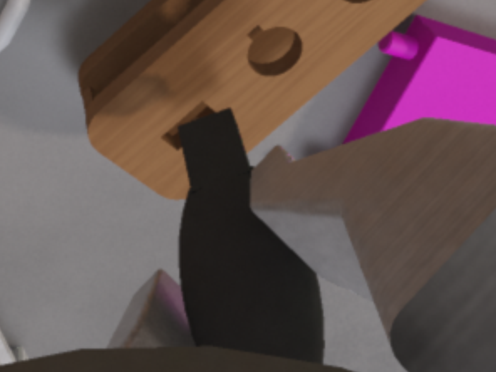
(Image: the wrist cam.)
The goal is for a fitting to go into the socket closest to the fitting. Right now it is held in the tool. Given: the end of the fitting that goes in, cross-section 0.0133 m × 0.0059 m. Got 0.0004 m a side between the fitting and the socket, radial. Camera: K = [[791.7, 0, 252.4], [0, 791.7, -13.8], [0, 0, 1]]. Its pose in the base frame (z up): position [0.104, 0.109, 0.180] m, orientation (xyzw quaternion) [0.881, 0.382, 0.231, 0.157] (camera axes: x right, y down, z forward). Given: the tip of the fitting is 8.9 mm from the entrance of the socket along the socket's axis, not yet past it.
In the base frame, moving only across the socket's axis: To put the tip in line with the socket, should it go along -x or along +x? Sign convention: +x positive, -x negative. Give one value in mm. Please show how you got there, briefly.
Move right ≈ -4.1 mm, along [0.41, 0.91, 0.00]
Move farther from the camera ≈ 5.7 mm, along [0.91, -0.41, 0.00]
x: -4.1 × 0.41 + 5.7 × 0.91 = 3.5 mm
Answer: 3.5
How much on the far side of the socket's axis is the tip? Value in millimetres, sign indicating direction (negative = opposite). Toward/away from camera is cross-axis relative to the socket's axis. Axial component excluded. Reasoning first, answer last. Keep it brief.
Tip at [207, 124], socket at [189, 126]
Gap along the axis ≈ 8.9 mm
Pushed straight in, it lands at [198, 102]
Its miss has a component of 18.2 px closer to the camera
Scale that way ≈ 3.17 px/mm
Offset = 18.2 / 3.17 = 5.7 mm
Answer: -5.7
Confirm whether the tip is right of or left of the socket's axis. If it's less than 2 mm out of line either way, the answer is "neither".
right
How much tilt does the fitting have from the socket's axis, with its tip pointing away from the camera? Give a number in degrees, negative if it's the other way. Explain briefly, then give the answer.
If it were straight, the fitting would be seen about 40° from end-on
It's seen about 42° from end-on
Its tail end leans 42 - 40 = 2° farther from the camera, so its tip points closer to the camera
Answer: -2
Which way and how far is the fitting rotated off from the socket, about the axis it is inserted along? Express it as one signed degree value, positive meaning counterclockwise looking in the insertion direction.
-23°
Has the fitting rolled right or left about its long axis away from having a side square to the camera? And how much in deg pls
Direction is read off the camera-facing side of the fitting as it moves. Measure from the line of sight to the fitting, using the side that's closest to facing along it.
6° left
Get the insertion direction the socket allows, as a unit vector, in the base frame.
[0.00, 0.00, -1.00]
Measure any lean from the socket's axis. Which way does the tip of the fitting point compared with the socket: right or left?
Right
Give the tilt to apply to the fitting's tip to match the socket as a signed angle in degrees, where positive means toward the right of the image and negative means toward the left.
-5°
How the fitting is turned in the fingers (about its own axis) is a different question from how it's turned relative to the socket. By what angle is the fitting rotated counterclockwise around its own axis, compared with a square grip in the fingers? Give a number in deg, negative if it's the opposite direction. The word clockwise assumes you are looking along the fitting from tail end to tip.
-23
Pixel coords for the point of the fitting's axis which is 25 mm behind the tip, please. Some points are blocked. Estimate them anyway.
[227, 202]
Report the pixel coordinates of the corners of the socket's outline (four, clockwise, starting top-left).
[160, 137], [202, 100], [219, 114], [177, 150]
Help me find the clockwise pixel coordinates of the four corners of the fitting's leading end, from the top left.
[178, 125], [229, 107], [235, 123], [185, 141]
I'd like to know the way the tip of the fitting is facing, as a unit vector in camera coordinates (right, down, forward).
[-0.22, -0.51, 0.83]
